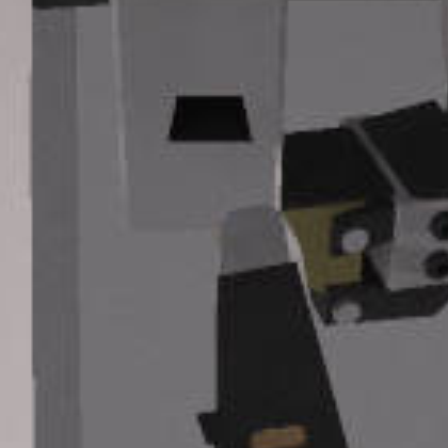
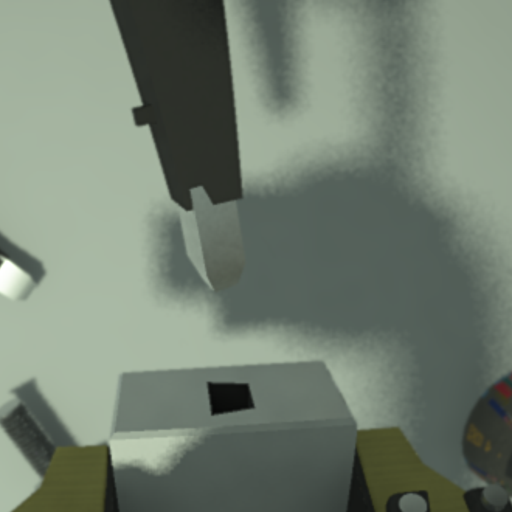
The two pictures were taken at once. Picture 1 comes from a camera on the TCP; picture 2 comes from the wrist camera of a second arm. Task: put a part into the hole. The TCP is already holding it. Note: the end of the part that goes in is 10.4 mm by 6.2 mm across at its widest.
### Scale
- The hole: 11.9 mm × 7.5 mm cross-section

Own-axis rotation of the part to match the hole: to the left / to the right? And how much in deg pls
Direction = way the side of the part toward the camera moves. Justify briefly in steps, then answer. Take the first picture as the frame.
Across its tip, its midline runs from (227, 222) to (276, 213)
Matched to the hole, that would run from (227, 218) to (276, 217)
So it's rolled about 12° to the left
So: 12 deg right
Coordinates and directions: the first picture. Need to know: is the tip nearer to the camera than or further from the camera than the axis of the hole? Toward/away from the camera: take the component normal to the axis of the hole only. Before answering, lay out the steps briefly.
The first picture: tip at (251, 217), hole at (209, 118)
The second picture: tip at (220, 282), hole at (230, 396)
Let g be the gap along the axis, d the offset away from the first picture's camera, and s the offset to the right in the first picture
s ≈ 4.8 mm
In the first picture it looks 12.5 mm out along the axis: 0.5 g + 0.87 d - 0.02 s = 12.5
In the second picture it looks 16.9 mm out along the axis: 0.87 g - 0.07 d - 0.48 s = 16.9
Solving: g = 22.2 mm, d = 1.7 mm
So: Further
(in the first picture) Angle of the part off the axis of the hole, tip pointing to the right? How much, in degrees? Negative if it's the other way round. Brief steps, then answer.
Tip at (251, 217)
30 mm back along its center line: (278, 404)
If it were straight, that would be at (262, 379)
The difference has a component of 15.3 px to the right
At about 9.35 px/mm, that's 15.3 / 9.35 = 1.6 mm
Its tail end leans asin(1.6 / 30) = 3° that way, so its tip points to the left
So: -3
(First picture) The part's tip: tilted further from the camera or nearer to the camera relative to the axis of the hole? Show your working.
If it were straight, the part would be seen about 35° from end-on
It's seen about 43° from end-on
Its tail end leans 43 - 35 = 8° further from the camera, so its tip points nearer to the camera
So: Nearer
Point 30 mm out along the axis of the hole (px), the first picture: (213, 244)
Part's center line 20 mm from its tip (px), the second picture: (196, 150)
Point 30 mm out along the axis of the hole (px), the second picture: (225, 223)
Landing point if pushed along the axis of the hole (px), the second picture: (224, 411)
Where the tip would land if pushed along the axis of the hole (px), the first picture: (245, 127)
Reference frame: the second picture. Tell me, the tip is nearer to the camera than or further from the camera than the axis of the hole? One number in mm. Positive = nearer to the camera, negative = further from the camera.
+5.0
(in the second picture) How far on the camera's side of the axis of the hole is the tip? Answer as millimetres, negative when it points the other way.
+5.0
